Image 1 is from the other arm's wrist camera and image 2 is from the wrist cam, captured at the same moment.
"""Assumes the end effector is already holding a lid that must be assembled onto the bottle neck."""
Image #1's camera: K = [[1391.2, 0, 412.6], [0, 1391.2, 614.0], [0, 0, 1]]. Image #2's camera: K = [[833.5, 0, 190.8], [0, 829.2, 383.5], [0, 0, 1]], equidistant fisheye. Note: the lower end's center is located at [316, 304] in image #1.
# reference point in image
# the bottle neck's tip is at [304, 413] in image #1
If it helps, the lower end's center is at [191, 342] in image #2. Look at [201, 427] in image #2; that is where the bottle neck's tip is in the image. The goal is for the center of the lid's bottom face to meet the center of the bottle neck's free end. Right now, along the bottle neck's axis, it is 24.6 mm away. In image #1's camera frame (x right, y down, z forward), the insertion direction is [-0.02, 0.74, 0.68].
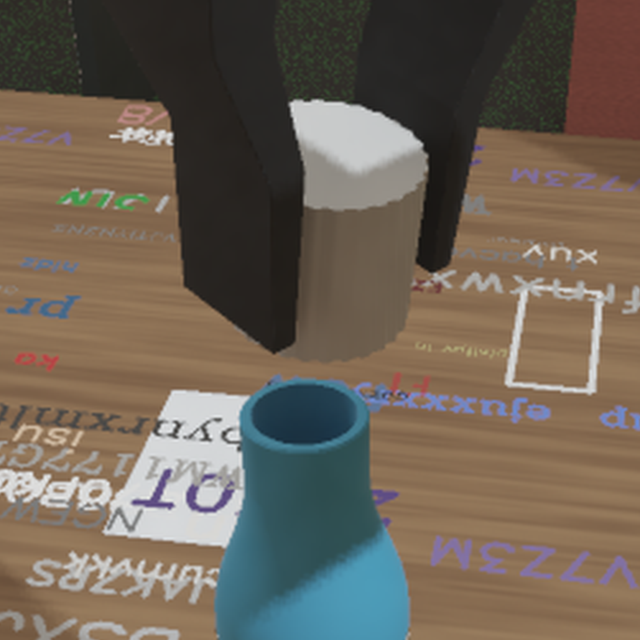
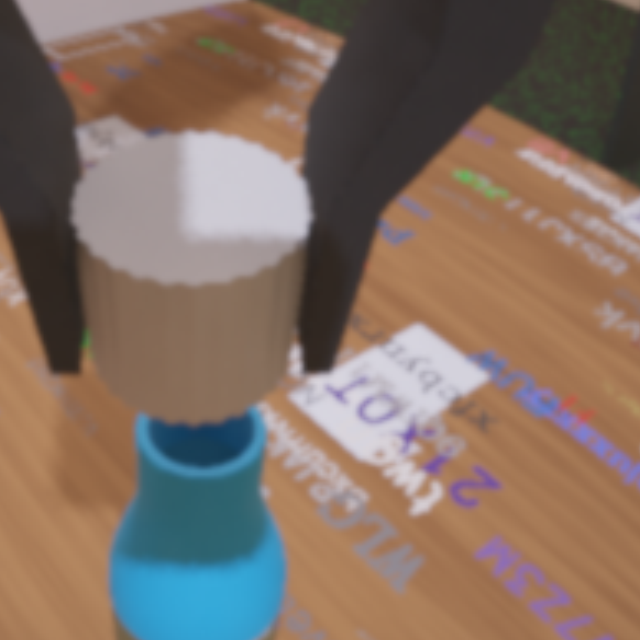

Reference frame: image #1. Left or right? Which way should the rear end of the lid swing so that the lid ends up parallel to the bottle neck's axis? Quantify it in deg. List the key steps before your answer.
Lower end at [316, 304]
20 mm back along its center line: [324, 191]
If it were straight, that would be at [312, 183]
The difference has a component of 11.9 px right
At about 6.82 px/mm, that's 11.9 / 6.82 = 1.7 mm
Its rear end leans asin(1.7 / 20) = 5° that way, so its lower end points left
So: 5° left

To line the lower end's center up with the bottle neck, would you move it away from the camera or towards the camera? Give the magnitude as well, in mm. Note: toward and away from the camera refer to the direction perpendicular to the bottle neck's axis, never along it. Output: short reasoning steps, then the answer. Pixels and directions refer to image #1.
Image #1: lower end at [316, 304], bottle neck at [304, 413]
Image #2: lower end at [191, 342], bottle neck at [201, 427]
Let g be the gap along the axis, d the offset away from image #1's camera, and s the offset to the right in image #1
s ≈ 2.6 mm
In image #1 it looks 17.0 mm out along the axis: 0.83 g + 0.56 d = 17.0
In image #2 it looks -1.8 mm across the axis (right is positive): 0.64 d + 0.77 s = -1.8
Solving: g = 24.5 mm, d = -5.9 mm
So: 5.9 mm away

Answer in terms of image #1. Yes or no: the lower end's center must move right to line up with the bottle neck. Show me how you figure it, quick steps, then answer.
Lower end at [316, 304], bottle neck at [304, 413]
Gap along the axis ≈ 24.6 mm
Pushed straight on, it lands at [320, 433]
Its miss has a component of 15.4 px right
Scale that way ≈ 5.87 px/mm
Offset = 15.4 / 5.87 = 2.6 mm
So: No

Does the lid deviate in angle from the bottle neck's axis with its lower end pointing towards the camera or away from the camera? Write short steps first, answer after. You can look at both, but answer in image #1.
If it were straight, the lid would be seen about 60° from end-on
It's seen about 54° from end-on
Its rear end leans 60 - 54 = 6° towards the camera, so its lower end points away from the camera
So: Away
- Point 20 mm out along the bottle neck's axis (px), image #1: [300, 310]
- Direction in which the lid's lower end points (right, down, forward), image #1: [-0.11, 0.65, 0.75]
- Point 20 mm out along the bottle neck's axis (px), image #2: [203, 338]
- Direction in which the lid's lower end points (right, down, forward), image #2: [0.00, 0.61, 0.79]
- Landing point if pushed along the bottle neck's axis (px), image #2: [189, 454]
